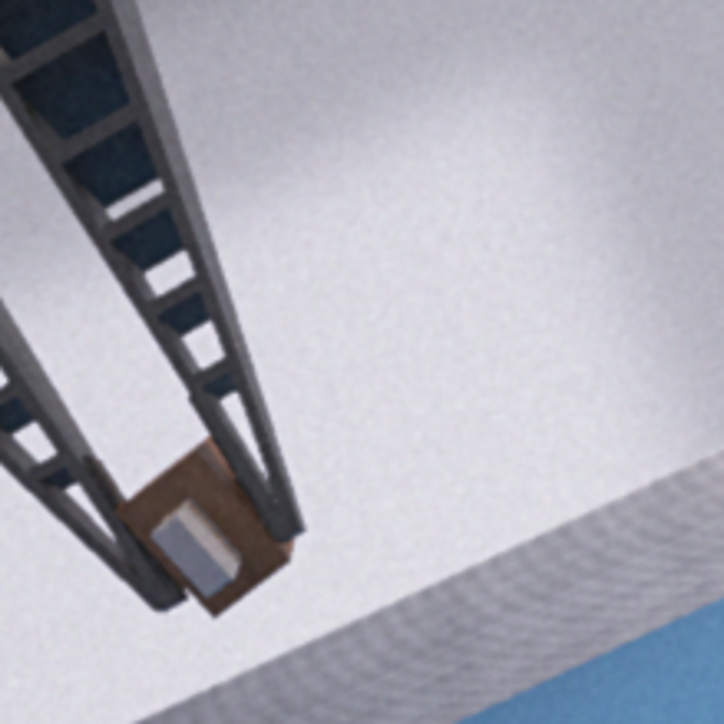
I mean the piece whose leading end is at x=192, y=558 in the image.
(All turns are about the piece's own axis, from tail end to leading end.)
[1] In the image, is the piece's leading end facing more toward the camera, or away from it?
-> toward
